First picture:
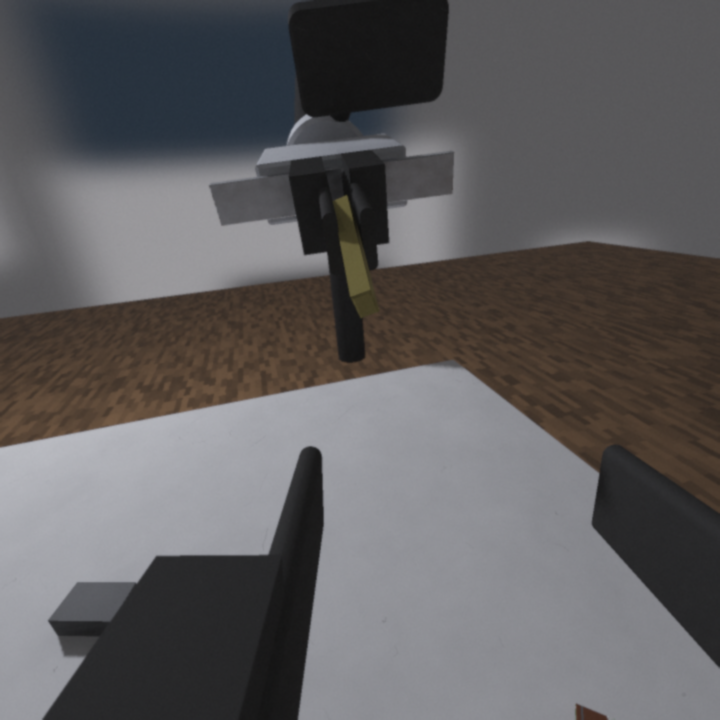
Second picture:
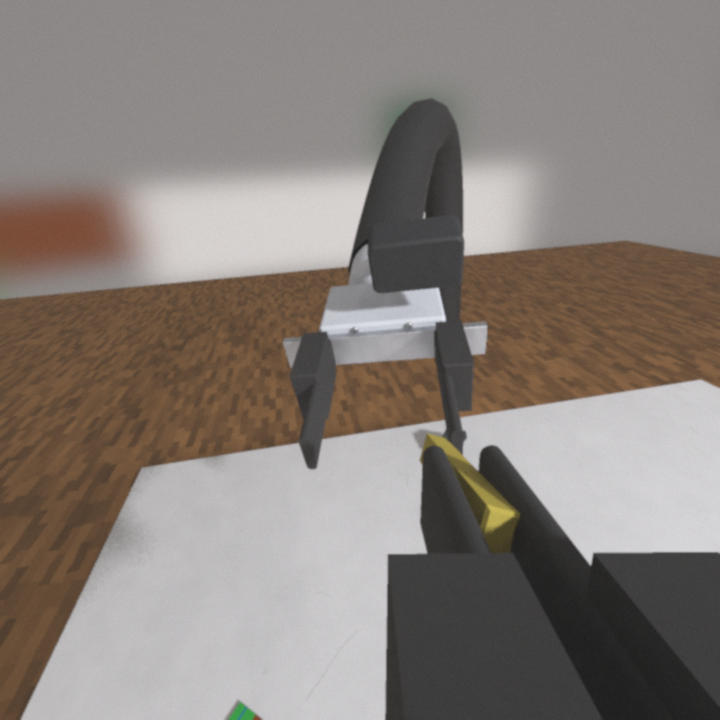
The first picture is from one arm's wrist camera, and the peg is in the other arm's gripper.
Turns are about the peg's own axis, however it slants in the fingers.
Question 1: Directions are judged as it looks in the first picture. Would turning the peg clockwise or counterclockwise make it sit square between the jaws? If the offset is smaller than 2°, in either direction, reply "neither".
Clockwise
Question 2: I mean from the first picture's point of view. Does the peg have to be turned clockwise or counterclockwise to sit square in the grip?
Clockwise
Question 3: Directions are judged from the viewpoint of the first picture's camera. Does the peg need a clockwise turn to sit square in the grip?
Yes
